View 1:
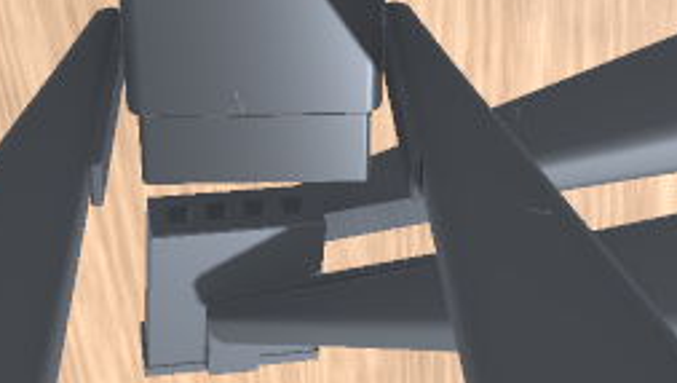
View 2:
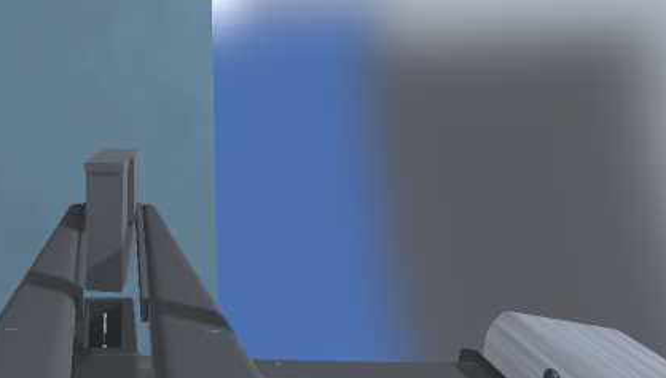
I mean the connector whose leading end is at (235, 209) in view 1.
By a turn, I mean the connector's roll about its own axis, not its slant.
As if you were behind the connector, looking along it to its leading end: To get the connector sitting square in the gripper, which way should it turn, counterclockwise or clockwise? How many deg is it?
Counterclockwise, 8°
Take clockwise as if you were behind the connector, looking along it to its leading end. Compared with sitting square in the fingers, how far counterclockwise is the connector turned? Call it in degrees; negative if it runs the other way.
-8
